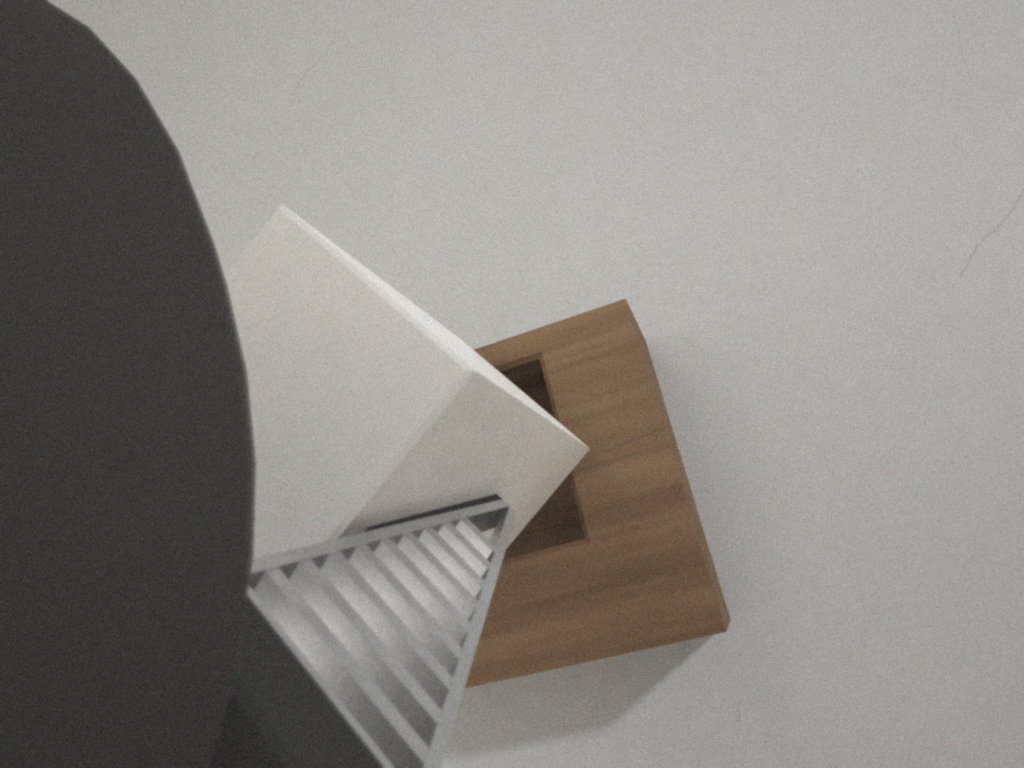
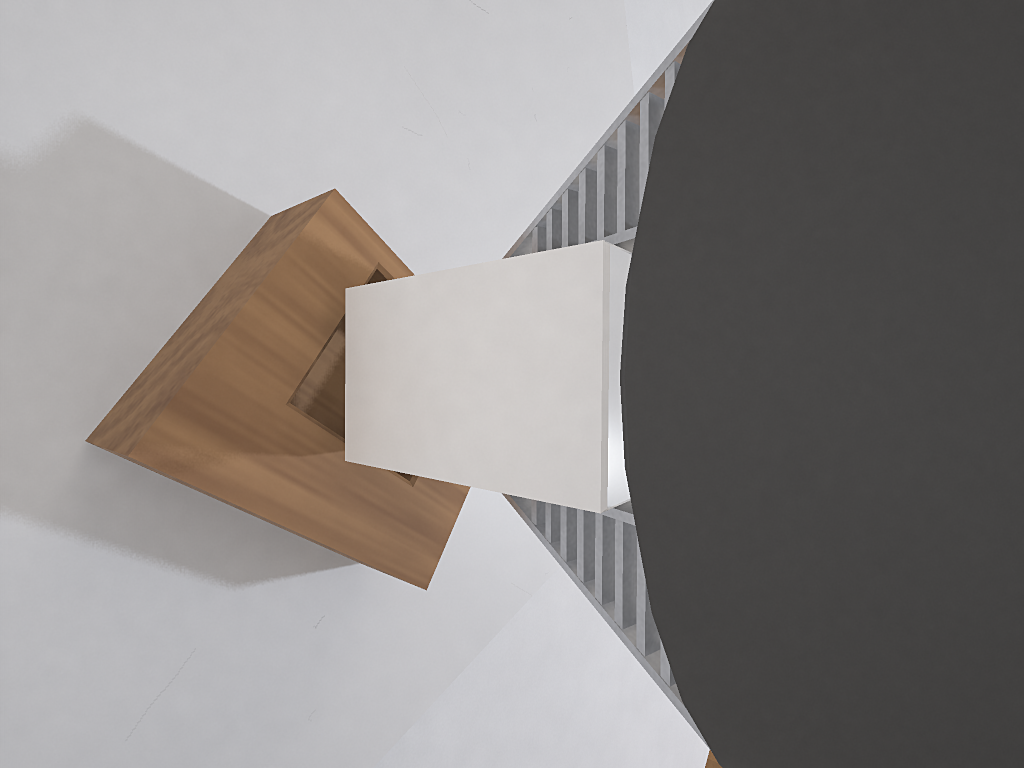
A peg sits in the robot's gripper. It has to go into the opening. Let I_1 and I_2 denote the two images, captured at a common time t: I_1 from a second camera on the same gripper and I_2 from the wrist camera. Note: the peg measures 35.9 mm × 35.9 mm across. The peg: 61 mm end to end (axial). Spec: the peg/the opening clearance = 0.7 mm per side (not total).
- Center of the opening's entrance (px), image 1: [473, 469]
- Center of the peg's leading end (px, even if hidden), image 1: [463, 461]
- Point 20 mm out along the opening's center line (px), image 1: [432, 455]
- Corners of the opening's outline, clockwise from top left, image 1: [377, 409], [538, 357], [584, 538], [407, 584]
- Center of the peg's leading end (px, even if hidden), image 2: [411, 375]
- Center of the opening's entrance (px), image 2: [396, 378]
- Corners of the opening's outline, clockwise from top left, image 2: [379, 268], [470, 361], [412, 482], [292, 403]
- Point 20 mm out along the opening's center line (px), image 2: [454, 379]
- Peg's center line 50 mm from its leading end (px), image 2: [598, 376]
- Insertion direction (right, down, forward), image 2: [-0.78, -0.01, 0.63]
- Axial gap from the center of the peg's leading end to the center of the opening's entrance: 4.7 mm
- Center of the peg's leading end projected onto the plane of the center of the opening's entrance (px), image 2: [398, 375]
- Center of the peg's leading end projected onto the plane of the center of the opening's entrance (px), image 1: [472, 464]

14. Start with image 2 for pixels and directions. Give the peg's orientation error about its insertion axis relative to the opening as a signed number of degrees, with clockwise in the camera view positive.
-34°

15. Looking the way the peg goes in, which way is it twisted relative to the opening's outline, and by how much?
Counterclockwise, 34°

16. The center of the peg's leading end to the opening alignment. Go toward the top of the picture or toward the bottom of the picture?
Down

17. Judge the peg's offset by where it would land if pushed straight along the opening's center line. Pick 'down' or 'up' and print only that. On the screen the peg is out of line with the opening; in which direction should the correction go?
down

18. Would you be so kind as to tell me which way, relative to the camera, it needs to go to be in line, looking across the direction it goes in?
Toward the camera

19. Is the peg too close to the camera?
No.
